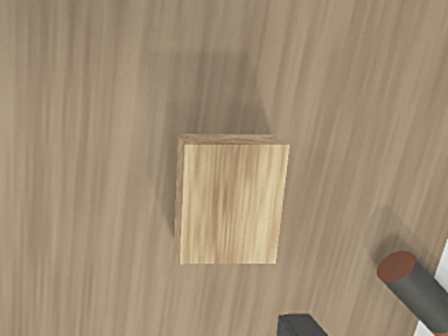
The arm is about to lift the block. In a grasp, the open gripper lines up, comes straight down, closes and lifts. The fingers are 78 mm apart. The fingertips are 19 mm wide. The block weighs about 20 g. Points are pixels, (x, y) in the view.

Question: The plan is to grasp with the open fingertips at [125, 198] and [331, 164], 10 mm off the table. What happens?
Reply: It's held firmly, and lifts cleanly.
